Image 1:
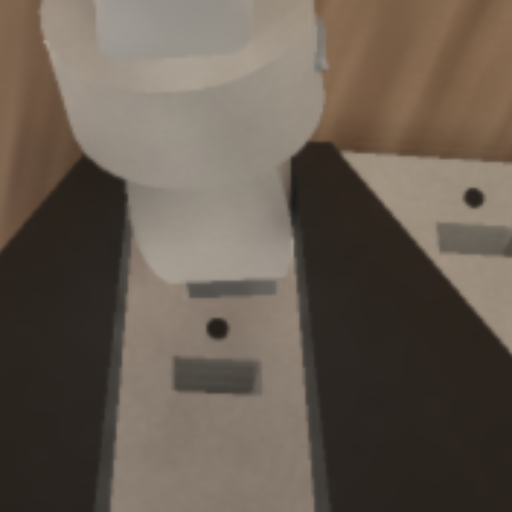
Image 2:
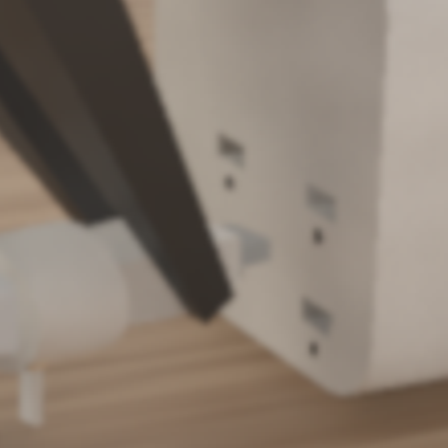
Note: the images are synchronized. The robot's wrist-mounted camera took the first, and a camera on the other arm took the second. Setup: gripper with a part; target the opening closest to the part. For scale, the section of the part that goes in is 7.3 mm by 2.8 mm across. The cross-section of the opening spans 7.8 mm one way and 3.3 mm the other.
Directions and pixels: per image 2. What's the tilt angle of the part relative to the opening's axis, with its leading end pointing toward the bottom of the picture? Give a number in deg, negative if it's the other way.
-5
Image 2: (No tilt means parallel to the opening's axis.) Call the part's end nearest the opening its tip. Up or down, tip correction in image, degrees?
Down 5°
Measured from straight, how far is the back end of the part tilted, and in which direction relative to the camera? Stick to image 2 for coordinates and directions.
14°, toward the camera
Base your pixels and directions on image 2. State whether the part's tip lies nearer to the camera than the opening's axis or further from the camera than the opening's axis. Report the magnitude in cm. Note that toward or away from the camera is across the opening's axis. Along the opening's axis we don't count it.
Further, 0.13 cm
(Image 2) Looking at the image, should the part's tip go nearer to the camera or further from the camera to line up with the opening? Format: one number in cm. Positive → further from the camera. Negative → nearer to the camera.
-0.13
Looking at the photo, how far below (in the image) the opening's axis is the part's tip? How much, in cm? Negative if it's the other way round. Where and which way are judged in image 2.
0.37
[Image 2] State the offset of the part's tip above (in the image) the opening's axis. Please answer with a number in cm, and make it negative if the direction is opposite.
-0.37
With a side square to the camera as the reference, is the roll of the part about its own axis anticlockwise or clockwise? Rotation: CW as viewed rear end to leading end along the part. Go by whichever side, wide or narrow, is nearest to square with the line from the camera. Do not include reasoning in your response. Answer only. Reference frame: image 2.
Clockwise
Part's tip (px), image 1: (233, 282)
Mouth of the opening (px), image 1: (218, 375)
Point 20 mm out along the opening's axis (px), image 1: (255, 263)
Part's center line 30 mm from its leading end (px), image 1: (192, 83)
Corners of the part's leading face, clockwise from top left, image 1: (190, 269), (276, 265), (276, 295), (190, 299)
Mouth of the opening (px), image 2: (320, 202)
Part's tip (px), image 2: (252, 241)
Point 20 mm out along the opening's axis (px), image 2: (177, 220)
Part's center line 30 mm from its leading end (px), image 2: (59, 289)
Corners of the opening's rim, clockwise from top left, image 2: (305, 181), (336, 198), (335, 224), (305, 206)
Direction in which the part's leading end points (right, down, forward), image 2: [0.70, -0.28, 0.66]
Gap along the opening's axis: 0.97 cm
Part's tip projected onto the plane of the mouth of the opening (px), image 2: (319, 232)
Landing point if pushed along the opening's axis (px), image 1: (216, 335)
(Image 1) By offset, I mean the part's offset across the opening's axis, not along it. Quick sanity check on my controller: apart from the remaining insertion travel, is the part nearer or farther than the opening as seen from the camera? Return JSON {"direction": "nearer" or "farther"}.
{"direction": "farther"}
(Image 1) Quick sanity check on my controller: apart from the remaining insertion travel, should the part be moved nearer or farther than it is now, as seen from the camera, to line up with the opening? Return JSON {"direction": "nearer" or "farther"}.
{"direction": "nearer"}
